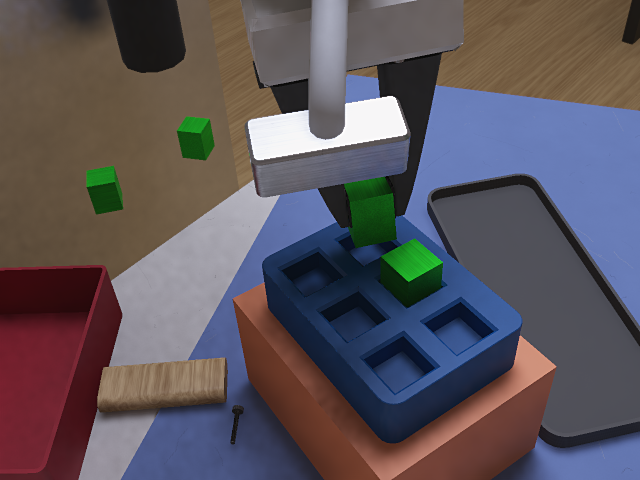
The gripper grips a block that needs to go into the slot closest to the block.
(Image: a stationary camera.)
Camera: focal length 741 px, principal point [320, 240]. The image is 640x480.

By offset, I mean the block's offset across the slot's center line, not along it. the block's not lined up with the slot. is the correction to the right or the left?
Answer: to the left
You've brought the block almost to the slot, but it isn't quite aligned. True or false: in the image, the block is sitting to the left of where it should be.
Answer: False
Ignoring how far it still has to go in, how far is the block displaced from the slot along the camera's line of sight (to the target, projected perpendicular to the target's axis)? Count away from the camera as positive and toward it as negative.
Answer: -3 mm
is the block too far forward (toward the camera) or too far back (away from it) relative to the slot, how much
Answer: too far forward, 3 mm
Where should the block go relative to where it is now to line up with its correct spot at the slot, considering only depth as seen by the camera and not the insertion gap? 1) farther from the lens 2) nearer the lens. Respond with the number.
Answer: 1
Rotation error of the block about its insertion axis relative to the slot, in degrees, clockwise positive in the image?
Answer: +23
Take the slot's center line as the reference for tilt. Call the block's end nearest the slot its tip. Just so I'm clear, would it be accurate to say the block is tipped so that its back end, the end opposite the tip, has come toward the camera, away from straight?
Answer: No
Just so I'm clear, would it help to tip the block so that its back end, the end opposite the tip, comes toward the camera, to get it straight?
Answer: Yes
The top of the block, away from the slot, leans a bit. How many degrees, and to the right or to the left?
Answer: 5° to the left
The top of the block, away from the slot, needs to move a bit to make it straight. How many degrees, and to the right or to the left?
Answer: 5° to the right
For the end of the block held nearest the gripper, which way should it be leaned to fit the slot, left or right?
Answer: right
